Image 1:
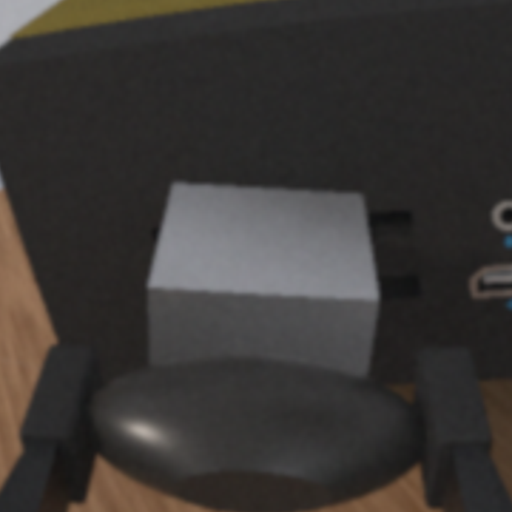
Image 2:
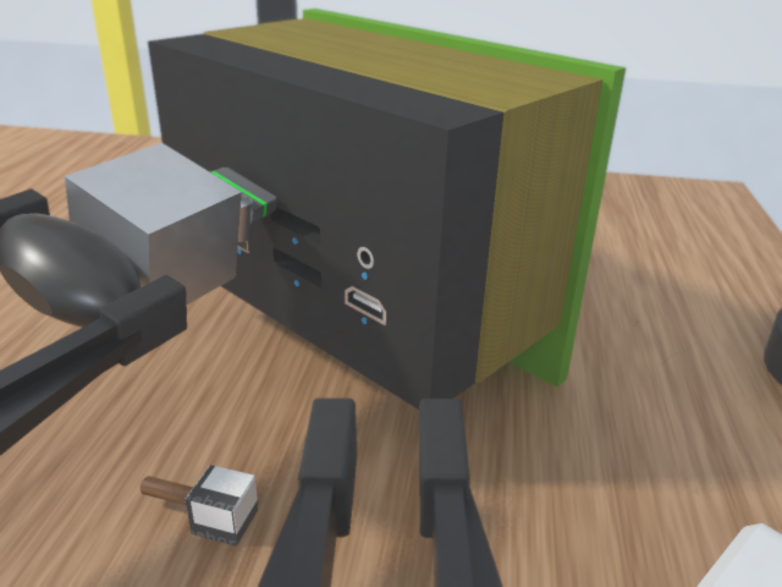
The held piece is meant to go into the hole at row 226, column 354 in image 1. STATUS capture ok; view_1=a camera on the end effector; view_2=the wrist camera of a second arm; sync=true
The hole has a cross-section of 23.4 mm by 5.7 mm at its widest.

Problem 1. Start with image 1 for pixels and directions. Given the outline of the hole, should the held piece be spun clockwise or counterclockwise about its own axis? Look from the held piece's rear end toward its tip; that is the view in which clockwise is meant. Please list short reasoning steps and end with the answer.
Across its tip, its midline runs from (211, 202) to (320, 209)
Matched to the hole, that would run from (212, 213) to (320, 197)
So it's rolled about 13° clockwise
Answer: Counterclockwise

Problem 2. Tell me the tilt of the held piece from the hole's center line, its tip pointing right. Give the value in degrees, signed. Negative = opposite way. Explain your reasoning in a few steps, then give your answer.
Tip at (265, 205)
50 mm back along its center line: (258, 374)
If it were straight, that would be at (204, 370)
The difference has a component of 52.8 px right
At about 6.94 px/mm, that's 52.8 / 6.94 = 7.6 mm
Its rear end leans asin(7.6 / 50) = 9° that way, so its tip points left
Answer: -9

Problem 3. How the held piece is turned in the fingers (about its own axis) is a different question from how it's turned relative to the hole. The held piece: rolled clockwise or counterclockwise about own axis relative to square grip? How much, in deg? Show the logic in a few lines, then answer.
Across its tip, its midline runs from (211, 202) to (320, 209)
Square in the fingers, that would run from (211, 205) to (320, 206)
So it's rolled about 4° clockwise
Answer: Clockwise, 4°

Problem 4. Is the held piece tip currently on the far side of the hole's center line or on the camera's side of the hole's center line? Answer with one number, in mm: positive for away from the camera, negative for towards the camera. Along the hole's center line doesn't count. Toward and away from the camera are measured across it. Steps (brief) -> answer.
Image 1: tip at (265, 205), hole at (354, 226)
Image 2: tip at (251, 187), hole at (294, 223)
Let g be the gap along the axis, d the offset away from image 1's camera, and s the offset to the right in image 1
s ≈ -17.7 mm
In image 1 it looks -1.0 mm out along the axis: 0.5 g + 0.86 d + 0.09 s = -1.0
In image 2 it looks 8.4 mm out along the axis: 0.83 g + 0.45 d - 0.34 s = 8.4
Solving: g = 3.6 mm, d = -1.4 mm
Answer: -1.4

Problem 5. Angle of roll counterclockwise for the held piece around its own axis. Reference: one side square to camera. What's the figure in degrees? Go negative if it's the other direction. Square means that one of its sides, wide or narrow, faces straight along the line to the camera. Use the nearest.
-1

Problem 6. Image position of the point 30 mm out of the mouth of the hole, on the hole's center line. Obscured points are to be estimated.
(338, 315)

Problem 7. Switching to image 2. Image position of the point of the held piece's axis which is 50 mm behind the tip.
(111, 251)

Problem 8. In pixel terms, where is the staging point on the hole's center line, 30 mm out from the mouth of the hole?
(209, 255)

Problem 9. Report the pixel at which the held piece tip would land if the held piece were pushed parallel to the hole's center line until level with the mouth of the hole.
(260, 184)

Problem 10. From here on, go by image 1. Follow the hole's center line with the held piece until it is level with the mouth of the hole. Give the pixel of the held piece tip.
(268, 197)

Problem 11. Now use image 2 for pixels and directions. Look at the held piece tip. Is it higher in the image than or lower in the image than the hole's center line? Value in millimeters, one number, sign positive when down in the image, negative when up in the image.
-14.4

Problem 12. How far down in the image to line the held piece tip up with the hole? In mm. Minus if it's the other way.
14.4
